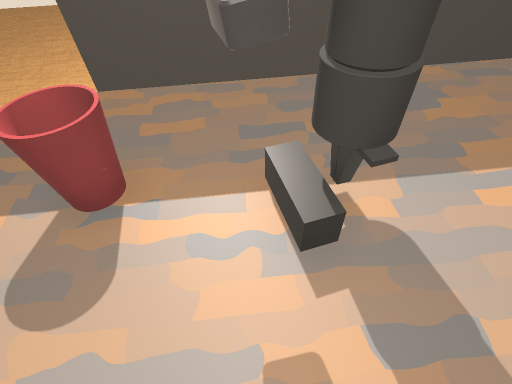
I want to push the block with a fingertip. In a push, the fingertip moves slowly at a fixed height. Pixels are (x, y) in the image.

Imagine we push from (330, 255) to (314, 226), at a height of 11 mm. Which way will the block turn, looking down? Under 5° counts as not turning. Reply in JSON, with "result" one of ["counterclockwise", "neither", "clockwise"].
{"result": "neither"}
